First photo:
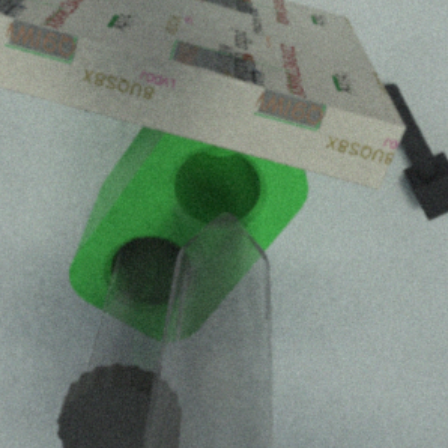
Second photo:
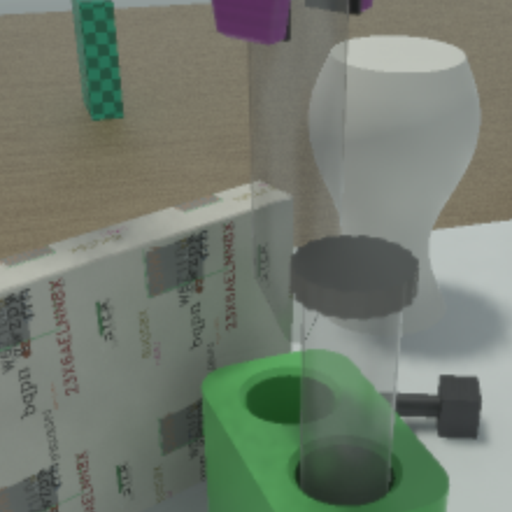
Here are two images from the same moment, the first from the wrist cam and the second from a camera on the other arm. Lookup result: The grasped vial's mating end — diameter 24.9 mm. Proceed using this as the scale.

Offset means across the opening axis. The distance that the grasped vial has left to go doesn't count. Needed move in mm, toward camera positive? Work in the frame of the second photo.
3.1 mm

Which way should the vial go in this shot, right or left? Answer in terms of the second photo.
It should go left.
